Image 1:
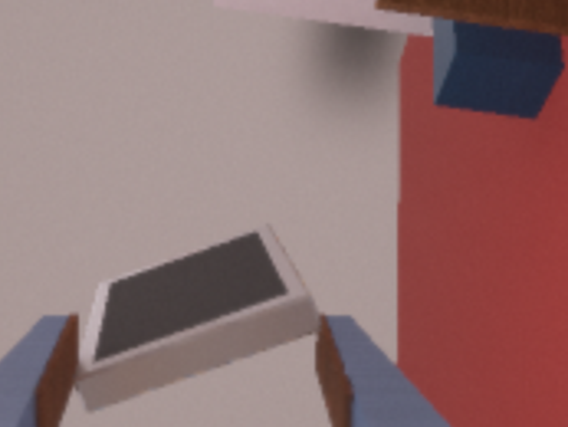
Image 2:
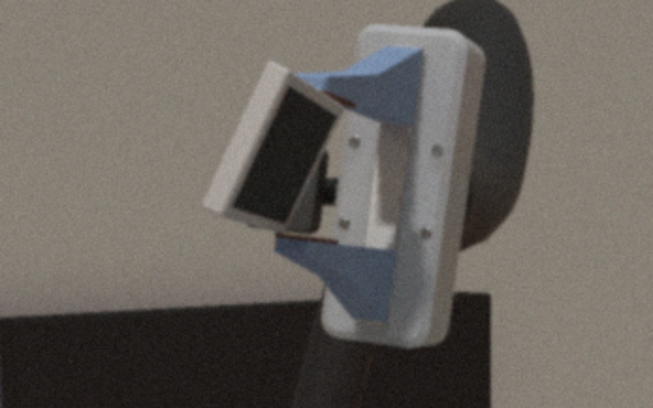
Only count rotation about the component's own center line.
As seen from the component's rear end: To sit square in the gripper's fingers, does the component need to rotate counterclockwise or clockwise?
Clockwise
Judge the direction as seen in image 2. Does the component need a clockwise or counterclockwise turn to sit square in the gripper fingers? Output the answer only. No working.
Counterclockwise
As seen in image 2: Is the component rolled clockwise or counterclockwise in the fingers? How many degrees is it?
Clockwise, 19°
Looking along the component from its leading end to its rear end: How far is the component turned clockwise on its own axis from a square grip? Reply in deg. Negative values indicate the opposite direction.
19
